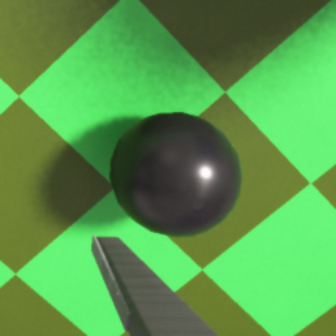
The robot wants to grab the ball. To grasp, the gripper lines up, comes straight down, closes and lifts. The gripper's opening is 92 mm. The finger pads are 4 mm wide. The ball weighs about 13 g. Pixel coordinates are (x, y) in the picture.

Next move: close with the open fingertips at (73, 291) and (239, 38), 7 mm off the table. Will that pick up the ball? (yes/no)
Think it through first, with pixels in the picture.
Way in: clear.
The fingers overlap it by 28 mm from their tips.
Width at the pads: 34 mm
Once gripped, the pads press on it head-on.
Weight: about 13 g
Center of mass: (173, 173), 0 mm horizontally from the middle of where it's gripped
The pads can hold that.
Answer: yes
